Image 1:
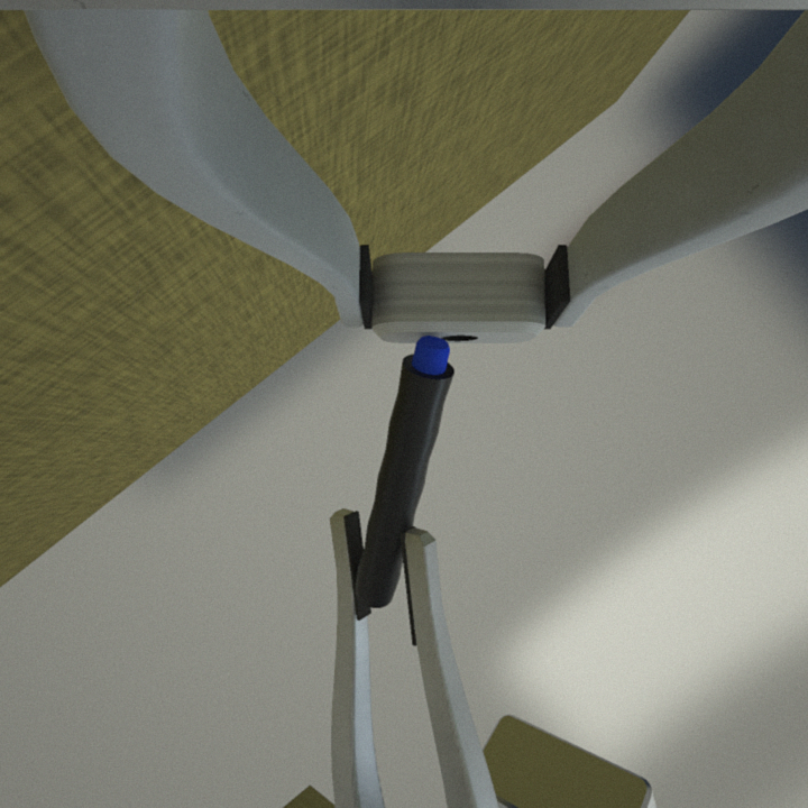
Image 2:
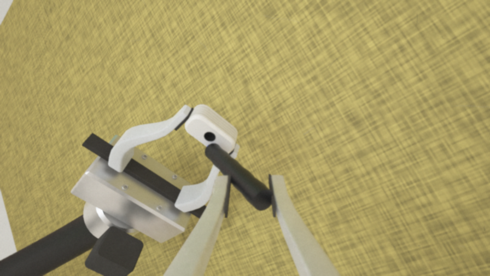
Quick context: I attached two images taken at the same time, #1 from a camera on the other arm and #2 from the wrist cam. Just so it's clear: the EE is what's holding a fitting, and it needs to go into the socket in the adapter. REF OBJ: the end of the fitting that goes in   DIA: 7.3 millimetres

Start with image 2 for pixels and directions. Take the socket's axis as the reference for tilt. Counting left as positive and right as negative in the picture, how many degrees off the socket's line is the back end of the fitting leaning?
-23°
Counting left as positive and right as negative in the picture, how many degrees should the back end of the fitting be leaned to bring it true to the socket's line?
23°
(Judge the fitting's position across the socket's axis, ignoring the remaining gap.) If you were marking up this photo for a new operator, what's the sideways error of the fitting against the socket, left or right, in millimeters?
Right, 3 mm
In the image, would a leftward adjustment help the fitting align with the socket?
Yes
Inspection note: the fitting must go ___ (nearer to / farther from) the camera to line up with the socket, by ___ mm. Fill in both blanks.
Nearer to, 8 mm
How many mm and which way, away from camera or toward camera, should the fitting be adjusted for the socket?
8 mm toward the camera.
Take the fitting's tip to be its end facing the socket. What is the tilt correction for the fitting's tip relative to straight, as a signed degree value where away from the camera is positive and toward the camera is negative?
-28°
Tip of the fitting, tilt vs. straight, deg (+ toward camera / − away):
-28°
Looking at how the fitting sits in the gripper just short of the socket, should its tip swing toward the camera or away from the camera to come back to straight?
Its tip should swing 28° toward the camera.
